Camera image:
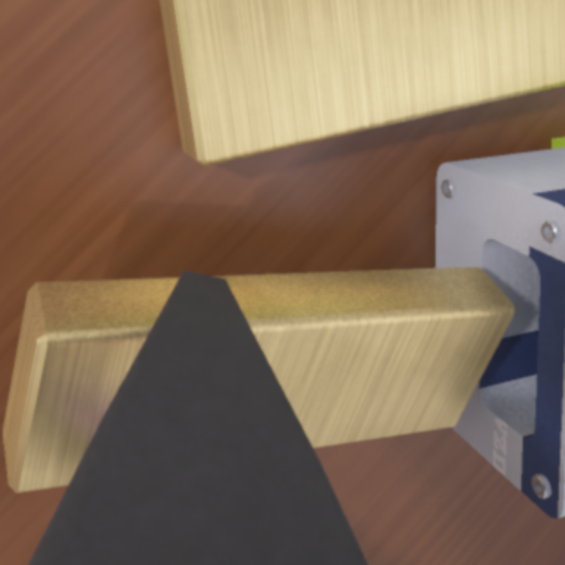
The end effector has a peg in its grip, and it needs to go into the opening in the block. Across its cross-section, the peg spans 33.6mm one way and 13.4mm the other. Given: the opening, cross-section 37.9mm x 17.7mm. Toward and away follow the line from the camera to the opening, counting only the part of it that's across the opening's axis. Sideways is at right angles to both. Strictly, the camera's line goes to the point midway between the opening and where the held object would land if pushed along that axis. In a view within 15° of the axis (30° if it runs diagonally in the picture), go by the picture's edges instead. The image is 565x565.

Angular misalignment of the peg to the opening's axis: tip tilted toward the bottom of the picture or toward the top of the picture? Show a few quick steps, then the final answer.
Tip at (469, 347)
50 mm back along its center line: (252, 367)
If it were straight, that would be at (241, 398)
The difference has a component of 27.4 px toward the top of the picture
At about 5.8 px/mm, that's 27.4 / 5.8 = 4.7 mm
Its rear end leans asin(4.7 / 50) = 5° that way, so its tip points toward the bottom of the picture
Answer: down

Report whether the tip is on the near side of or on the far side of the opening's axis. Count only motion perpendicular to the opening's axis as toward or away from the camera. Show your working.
Tip at (469, 347), opening at (507, 336)
Gap along the axis ≈ 5.1 mm
Pushed straight in, it lands at (489, 342)
Its miss has a component of 19.2 px to the far side
Scale that way ≈ 2.76 px/mm
Offset = 19.2 / 2.76 = 7.0 mm
Answer: far side

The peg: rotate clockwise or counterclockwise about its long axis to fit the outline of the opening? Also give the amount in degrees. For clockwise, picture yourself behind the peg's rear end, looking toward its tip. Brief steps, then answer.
Across its tip, its midline runs from (454, 328) to (484, 367)
Matched to the opening, that would run from (451, 336) to (487, 358)
So it's rolled about 21° clockwise
Answer: counterclockwise, 21°

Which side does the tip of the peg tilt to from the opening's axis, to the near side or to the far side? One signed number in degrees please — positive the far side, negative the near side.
9

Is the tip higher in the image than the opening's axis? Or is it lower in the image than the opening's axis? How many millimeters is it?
lower, 0.4 mm
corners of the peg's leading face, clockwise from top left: (482, 271), (515, 308), (456, 421), (428, 381)
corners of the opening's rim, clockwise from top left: (482, 233), (540, 262), (534, 446), (478, 401)
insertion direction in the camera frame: [0.93, -0.08, 0.34]
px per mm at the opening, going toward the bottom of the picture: 5.3
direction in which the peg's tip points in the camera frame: [0.89, 0.06, 0.44]
